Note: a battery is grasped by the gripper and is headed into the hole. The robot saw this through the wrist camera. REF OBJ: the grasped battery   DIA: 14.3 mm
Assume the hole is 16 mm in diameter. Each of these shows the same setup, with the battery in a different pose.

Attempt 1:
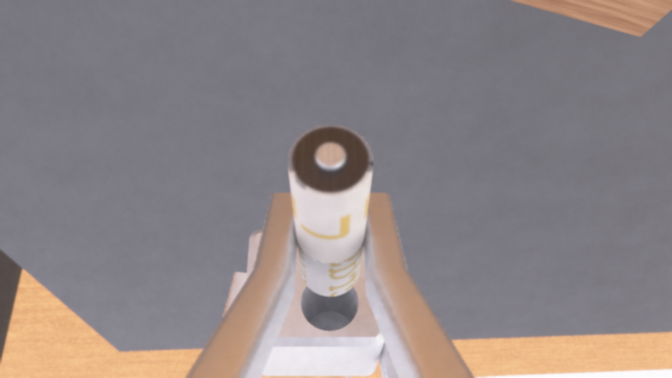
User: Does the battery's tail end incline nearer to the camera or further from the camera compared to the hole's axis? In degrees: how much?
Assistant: 0°

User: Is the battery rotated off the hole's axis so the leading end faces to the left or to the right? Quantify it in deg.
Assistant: 0°

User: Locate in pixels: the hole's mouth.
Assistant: x=329, y=302

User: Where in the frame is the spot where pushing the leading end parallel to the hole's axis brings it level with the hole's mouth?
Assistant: x=330, y=300

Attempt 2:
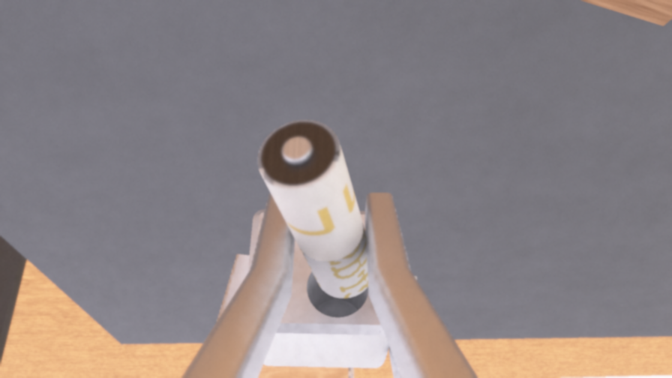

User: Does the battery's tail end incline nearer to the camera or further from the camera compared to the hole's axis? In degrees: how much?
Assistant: Further, 2°

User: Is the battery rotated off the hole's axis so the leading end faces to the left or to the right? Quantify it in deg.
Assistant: Right, 11°

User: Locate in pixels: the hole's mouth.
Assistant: x=337, y=287

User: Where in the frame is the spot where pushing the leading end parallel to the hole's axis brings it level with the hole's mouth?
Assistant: x=344, y=287

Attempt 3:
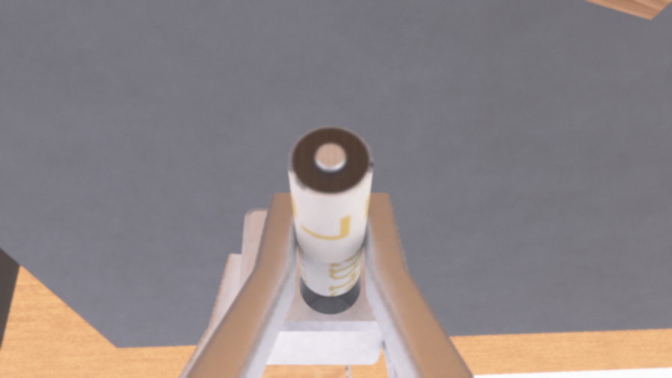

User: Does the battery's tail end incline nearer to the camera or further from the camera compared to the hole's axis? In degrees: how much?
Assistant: 0°

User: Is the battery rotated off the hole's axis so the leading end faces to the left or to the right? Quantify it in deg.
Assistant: 0°

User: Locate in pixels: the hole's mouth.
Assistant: x=330, y=284

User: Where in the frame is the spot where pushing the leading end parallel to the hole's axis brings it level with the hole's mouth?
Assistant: x=330, y=284

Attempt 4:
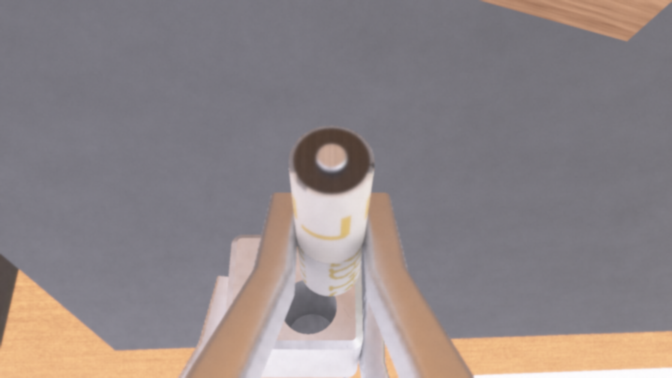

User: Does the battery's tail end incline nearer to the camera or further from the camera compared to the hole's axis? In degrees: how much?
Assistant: 0°

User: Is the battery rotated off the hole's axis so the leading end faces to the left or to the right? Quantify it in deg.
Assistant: 0°

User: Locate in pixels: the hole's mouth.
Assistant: x=308, y=306

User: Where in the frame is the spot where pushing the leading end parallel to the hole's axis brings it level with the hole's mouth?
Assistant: x=329, y=304

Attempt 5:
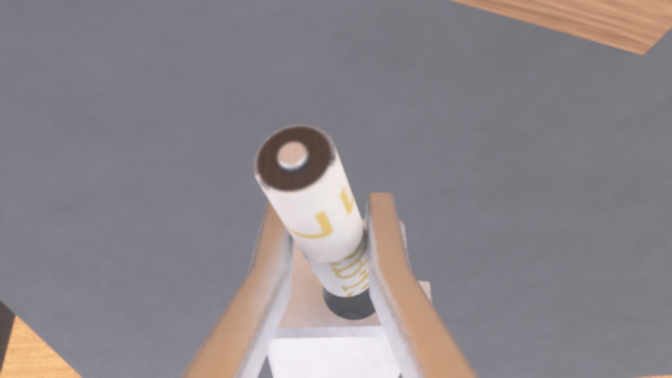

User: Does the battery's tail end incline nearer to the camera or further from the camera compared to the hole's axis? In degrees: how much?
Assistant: Nearer, 5°

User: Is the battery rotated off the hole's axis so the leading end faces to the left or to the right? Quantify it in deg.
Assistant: Right, 11°

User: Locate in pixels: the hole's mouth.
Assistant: x=353, y=290

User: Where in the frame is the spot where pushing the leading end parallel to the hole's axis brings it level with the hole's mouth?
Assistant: x=346, y=291

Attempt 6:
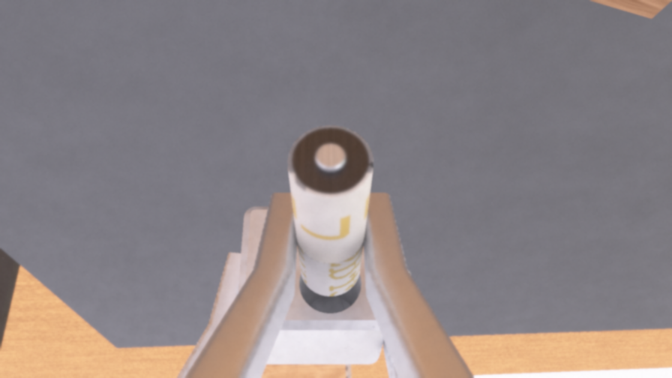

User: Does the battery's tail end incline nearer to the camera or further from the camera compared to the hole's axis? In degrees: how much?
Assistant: 0°

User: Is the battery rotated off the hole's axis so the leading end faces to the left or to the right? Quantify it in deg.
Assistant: 0°

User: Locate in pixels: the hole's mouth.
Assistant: x=330, y=283

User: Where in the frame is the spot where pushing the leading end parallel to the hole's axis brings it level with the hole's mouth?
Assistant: x=330, y=283

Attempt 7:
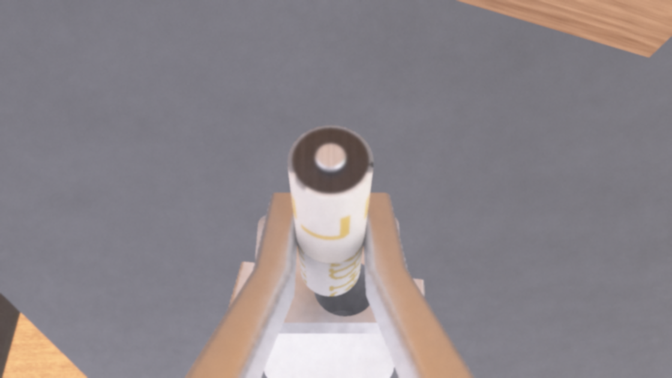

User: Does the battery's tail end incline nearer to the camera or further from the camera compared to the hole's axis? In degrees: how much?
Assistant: Nearer, 6°

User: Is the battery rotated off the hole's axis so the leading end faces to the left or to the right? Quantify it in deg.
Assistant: 0°

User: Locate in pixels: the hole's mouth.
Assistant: x=344, y=286

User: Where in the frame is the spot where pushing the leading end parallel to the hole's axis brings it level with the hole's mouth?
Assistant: x=330, y=286

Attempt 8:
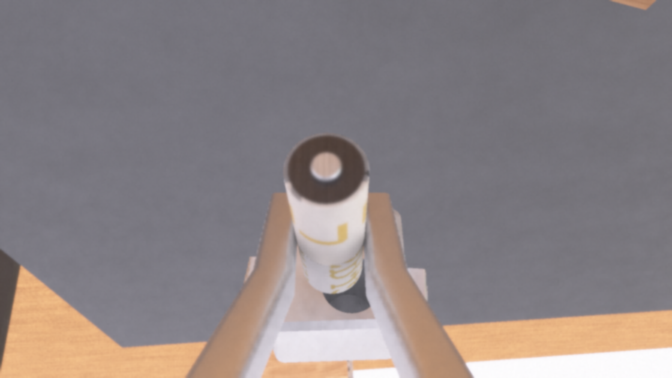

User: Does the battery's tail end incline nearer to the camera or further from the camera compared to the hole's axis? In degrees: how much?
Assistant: Nearer, 2°

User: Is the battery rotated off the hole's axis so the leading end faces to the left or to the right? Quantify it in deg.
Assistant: Right, 1°

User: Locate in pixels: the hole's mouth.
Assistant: x=351, y=283

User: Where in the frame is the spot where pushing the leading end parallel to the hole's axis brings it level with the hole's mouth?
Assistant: x=332, y=287
